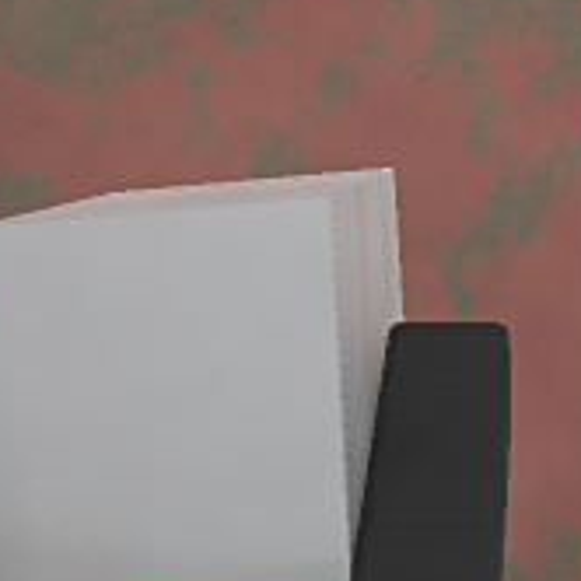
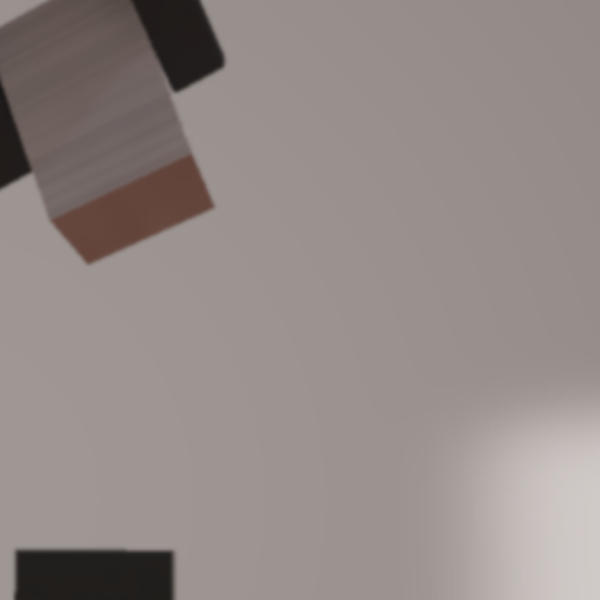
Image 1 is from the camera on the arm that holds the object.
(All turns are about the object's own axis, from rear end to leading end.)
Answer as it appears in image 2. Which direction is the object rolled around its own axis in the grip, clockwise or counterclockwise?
Clockwise
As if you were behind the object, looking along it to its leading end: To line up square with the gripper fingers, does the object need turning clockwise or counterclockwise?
Clockwise
